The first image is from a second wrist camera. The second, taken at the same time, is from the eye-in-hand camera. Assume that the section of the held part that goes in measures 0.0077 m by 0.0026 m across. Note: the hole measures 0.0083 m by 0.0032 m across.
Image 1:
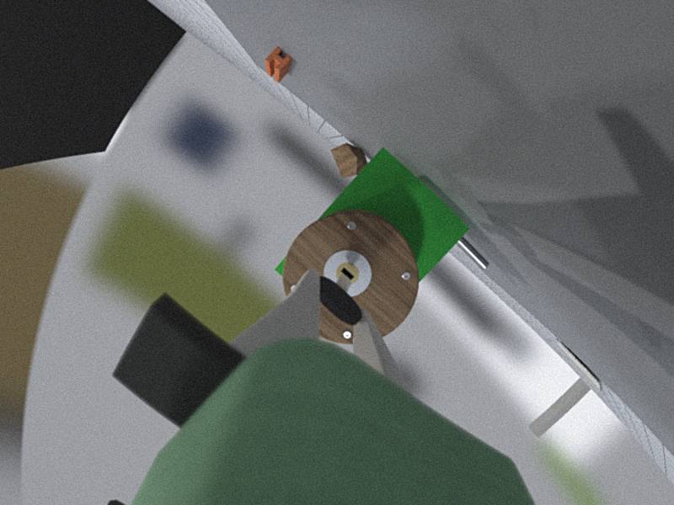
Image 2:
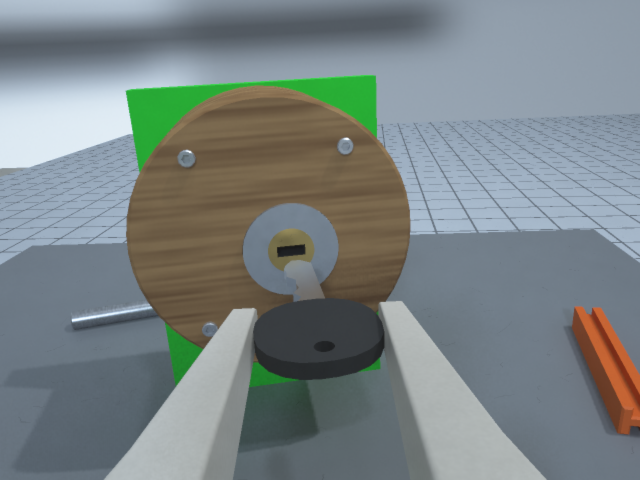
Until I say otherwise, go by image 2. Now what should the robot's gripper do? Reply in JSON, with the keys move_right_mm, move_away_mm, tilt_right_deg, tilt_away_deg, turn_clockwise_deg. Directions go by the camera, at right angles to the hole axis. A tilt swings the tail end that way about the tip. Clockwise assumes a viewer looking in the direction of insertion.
{"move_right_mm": 0.0, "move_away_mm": 0.0, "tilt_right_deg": 0, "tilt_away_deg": 0, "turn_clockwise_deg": 0}
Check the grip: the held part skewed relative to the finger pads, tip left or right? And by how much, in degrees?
9 deg left
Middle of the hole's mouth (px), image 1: (347, 273)
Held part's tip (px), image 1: (345, 278)
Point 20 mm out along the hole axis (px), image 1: (344, 282)
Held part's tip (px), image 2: (295, 264)
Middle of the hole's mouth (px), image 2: (291, 250)
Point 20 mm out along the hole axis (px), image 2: (299, 276)
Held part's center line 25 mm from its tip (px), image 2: (308, 304)
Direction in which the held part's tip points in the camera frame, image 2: [-0.16, -0.33, 0.93]
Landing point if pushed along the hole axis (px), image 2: (291, 250)
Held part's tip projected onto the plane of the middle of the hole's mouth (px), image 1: (347, 273)
